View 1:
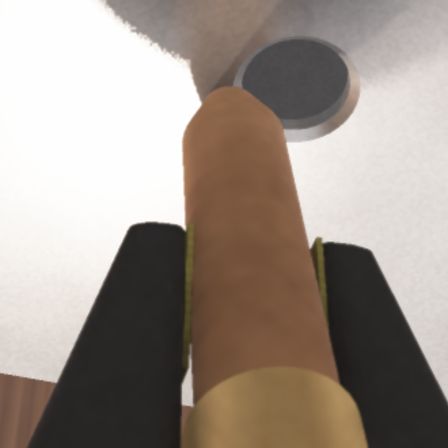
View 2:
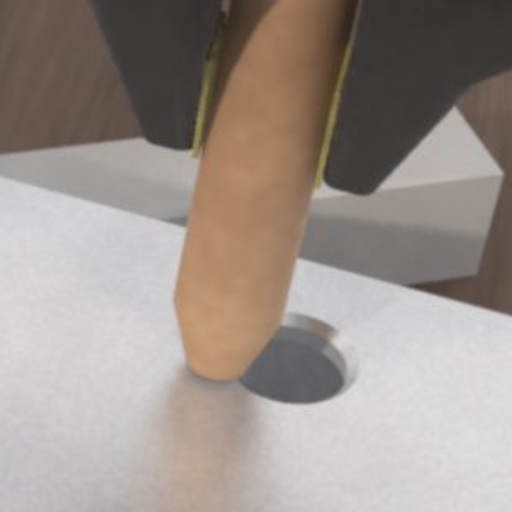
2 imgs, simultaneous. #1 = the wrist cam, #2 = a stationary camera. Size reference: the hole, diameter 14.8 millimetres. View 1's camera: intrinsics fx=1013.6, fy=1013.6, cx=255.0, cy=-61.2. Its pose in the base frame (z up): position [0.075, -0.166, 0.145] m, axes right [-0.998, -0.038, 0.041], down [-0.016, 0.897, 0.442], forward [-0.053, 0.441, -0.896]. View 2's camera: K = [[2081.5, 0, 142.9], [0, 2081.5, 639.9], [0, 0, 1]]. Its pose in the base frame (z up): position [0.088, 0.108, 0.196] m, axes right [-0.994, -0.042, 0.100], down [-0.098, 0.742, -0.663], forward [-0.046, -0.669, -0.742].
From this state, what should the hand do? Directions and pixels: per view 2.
Swing the held workpiece's rear end 2° to the left and 5° nearer to the camera, pivoting on its tip. Shift the held workpiece 9 mm to the right and 4 mm further from the camera. Then push it straight in.
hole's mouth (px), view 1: [296, 90]
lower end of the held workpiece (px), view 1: [229, 110]
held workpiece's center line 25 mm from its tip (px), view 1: [244, 227]
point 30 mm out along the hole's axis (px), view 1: [318, 251]
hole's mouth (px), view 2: [289, 356]
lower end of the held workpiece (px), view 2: [216, 361]
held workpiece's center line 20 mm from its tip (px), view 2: [247, 219]
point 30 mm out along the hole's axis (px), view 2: [330, 150]
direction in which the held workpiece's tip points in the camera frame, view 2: [-0.15, 0.72, 0.68]
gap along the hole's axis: 1 mm
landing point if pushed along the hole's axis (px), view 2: [215, 364]
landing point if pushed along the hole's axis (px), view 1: [228, 108]
